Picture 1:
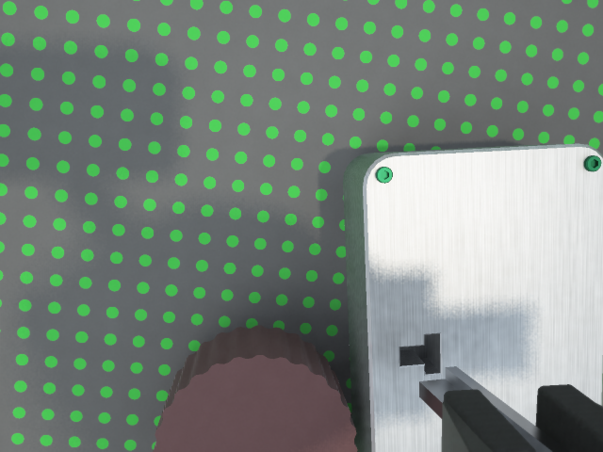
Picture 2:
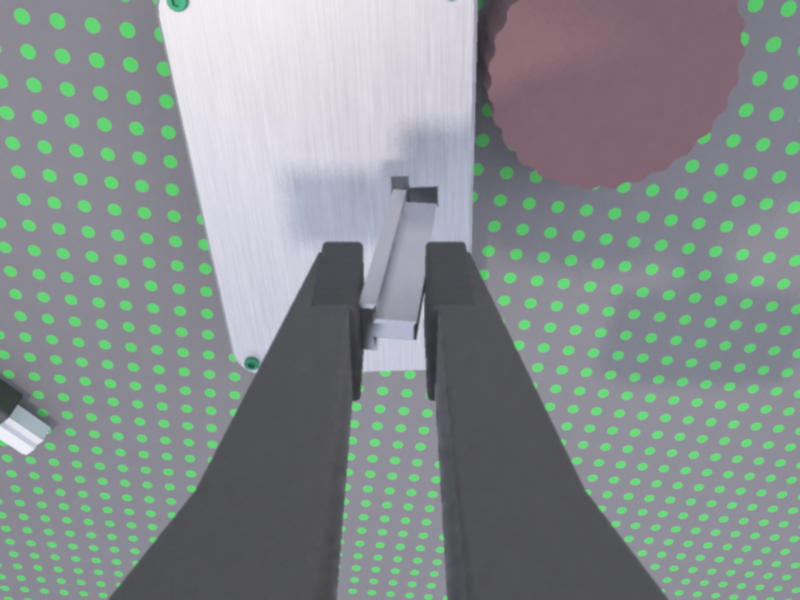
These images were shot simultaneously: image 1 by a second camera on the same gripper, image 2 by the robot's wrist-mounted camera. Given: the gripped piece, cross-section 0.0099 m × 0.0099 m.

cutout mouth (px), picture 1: [420, 355]
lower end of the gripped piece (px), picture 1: [436, 386]
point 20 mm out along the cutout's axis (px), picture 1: [446, 386]
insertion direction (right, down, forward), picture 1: [-0.09, -0.13, 0.99]
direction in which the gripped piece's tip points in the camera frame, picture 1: [-0.21, -0.12, 0.97]
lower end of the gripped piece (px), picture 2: [415, 209]
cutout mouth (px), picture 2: [414, 198]
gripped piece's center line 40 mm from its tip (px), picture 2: [392, 310]
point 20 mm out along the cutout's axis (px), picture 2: [416, 237]
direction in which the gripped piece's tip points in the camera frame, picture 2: [0.12, -0.56, 0.82]
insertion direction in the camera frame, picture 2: [0.00, -0.56, 0.83]
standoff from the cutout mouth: 12.8 mm
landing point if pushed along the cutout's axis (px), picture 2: [414, 186]
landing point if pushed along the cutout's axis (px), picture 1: [421, 367]
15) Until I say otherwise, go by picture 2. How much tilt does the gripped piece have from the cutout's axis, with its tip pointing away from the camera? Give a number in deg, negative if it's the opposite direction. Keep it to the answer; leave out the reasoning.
0
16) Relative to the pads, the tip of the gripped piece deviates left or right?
right
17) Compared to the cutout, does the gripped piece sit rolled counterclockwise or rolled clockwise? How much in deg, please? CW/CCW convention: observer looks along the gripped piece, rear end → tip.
clockwise, 2 degrees
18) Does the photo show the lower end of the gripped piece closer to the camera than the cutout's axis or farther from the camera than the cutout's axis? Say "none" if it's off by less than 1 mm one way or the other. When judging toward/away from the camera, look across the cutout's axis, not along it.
closer
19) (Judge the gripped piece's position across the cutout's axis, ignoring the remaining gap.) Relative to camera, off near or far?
Near
